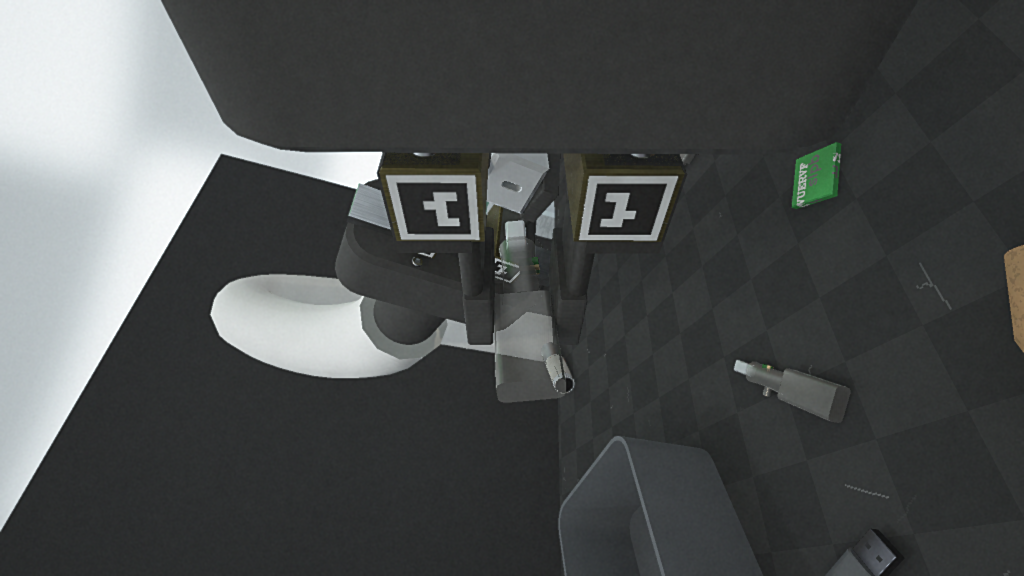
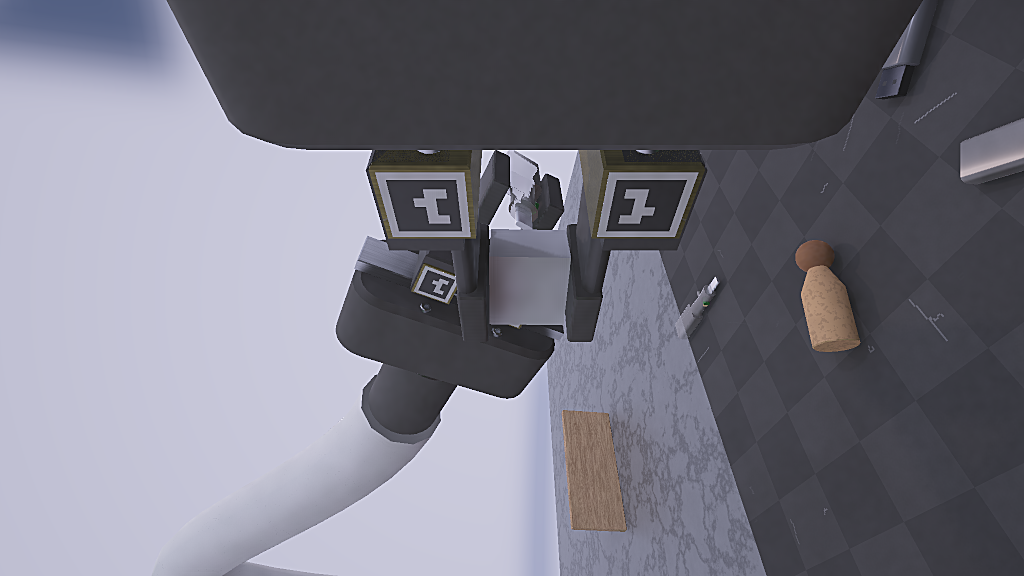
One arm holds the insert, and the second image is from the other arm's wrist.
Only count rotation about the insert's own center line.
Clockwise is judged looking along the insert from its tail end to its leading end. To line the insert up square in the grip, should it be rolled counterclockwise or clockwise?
clockwise
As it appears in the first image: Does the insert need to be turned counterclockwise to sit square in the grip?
no
